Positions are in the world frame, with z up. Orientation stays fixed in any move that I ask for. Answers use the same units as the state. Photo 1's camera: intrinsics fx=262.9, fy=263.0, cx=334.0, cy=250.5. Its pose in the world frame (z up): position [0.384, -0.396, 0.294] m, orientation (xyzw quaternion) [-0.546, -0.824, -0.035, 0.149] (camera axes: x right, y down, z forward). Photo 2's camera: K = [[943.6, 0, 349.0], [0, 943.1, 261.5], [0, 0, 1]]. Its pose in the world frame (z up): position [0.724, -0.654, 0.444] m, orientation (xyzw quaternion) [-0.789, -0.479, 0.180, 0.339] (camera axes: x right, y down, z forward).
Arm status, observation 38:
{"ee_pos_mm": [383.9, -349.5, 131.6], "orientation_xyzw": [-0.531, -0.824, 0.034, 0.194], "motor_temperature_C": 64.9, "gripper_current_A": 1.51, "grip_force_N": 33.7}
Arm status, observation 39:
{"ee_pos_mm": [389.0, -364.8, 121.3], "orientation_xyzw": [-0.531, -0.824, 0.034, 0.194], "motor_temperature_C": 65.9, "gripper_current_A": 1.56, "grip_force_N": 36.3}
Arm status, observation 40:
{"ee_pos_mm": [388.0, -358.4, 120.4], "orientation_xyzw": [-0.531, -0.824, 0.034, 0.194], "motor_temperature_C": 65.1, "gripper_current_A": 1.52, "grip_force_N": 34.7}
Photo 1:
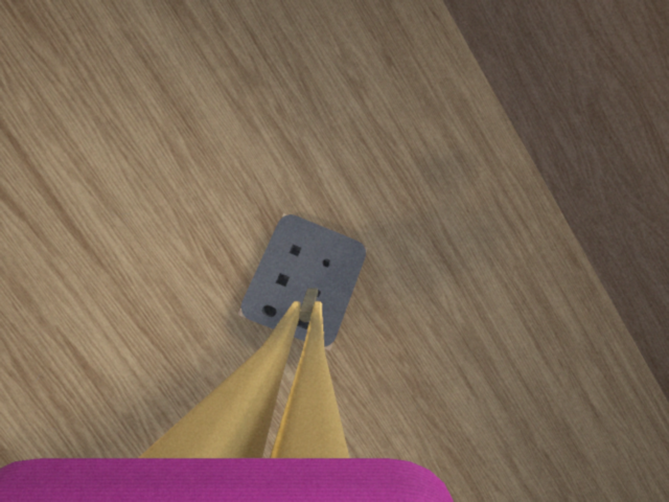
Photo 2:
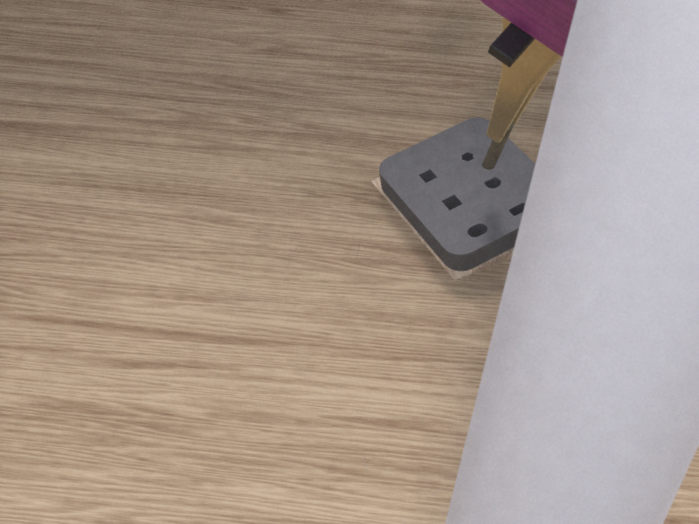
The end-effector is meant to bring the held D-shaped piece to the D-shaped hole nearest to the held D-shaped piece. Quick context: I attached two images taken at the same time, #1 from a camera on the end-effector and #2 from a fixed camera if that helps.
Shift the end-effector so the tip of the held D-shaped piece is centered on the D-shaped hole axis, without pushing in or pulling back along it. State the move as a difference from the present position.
[-0.1, 3.0, 0.6]
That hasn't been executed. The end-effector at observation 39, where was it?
[389.0, -364.8, 121.3]
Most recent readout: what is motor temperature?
65.1 C
